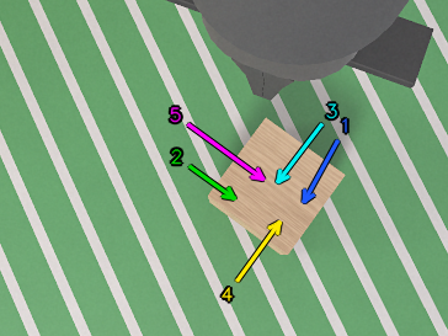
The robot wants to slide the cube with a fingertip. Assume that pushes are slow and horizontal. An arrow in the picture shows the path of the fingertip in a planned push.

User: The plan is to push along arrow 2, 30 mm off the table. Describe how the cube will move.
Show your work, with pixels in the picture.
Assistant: The push goes from (190, 166) to (233, 198).
In the picture, it goes mostly right.
The center of mass is at (273, 189).
The push's line passes below the center of mass.
Pushing right, below the center of mass, turns it counterclockwise.
Answer: It slides, and turns counterclockwise by about 20° (seen from above).
